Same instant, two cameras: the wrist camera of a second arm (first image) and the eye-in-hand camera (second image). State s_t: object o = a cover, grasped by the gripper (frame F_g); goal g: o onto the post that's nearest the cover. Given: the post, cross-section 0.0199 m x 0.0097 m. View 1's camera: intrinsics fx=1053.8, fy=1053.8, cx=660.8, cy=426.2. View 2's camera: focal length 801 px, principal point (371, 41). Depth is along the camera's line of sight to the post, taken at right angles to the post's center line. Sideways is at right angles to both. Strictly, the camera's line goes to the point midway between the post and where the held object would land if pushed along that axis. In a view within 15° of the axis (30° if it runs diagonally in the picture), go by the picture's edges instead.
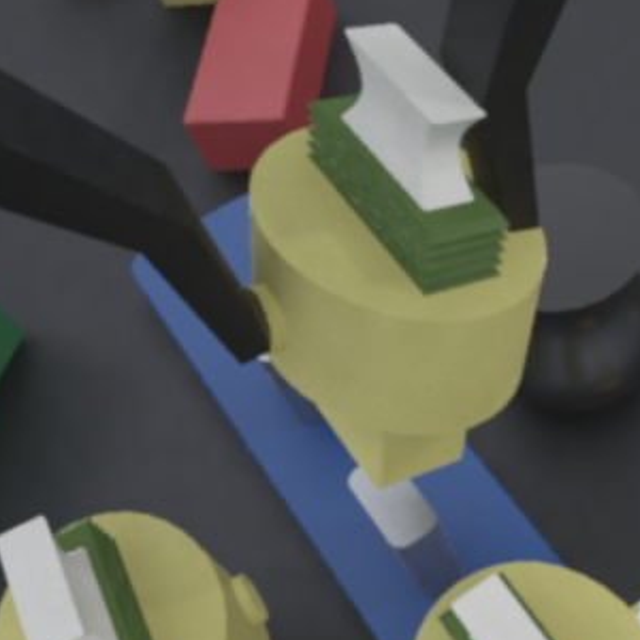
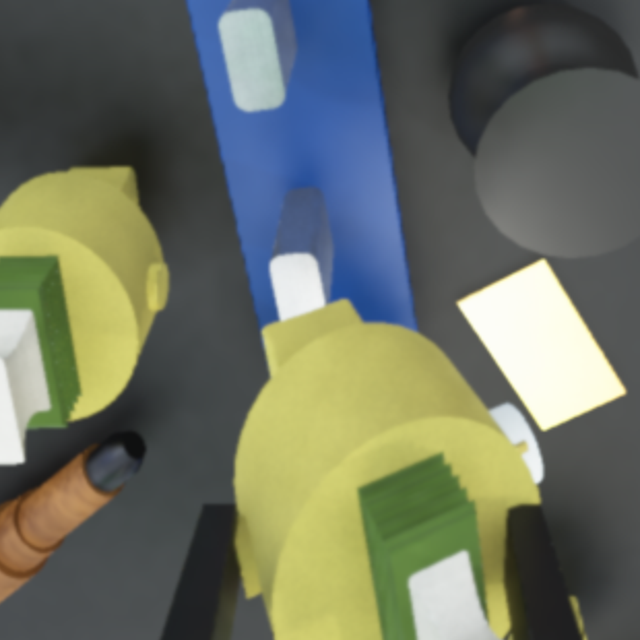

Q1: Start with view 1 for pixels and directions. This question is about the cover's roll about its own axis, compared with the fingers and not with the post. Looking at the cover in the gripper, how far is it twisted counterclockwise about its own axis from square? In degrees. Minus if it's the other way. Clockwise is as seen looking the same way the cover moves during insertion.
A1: 8

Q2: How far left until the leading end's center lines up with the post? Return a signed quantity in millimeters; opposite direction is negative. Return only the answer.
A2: 5.2

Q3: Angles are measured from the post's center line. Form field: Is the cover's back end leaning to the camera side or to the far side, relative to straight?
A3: The back end leans 4° to the far side.

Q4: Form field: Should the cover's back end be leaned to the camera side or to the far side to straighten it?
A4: The back end should be leaned 4° to the camera side.

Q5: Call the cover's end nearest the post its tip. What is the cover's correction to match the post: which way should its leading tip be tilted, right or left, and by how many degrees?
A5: Right, 22 degrees

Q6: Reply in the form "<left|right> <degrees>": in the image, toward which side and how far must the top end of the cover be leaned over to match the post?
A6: left 22

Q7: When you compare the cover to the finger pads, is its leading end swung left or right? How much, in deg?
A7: left, 21 degrees
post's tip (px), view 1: (392, 499)
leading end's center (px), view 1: (382, 421)
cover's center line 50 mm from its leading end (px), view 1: (404, 171)
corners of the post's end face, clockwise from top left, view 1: (343, 477), (387, 448), (442, 522), (397, 553)
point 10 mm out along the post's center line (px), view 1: (377, 475)
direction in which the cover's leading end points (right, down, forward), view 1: [-0.24, 0.68, 0.69]
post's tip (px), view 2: (299, 295)
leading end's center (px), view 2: (316, 373)
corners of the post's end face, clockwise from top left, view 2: (267, 257), (314, 251), (329, 332), (284, 337)
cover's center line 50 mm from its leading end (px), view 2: (439, 618)
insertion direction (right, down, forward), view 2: [0.00, -0.33, 0.95]
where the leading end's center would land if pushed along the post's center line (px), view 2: (323, 292)
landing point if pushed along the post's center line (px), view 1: (415, 483)

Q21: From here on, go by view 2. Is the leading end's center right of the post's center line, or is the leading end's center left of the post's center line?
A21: right

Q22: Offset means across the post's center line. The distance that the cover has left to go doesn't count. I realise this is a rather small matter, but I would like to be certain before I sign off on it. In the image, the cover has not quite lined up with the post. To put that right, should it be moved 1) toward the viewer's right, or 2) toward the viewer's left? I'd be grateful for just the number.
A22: 2
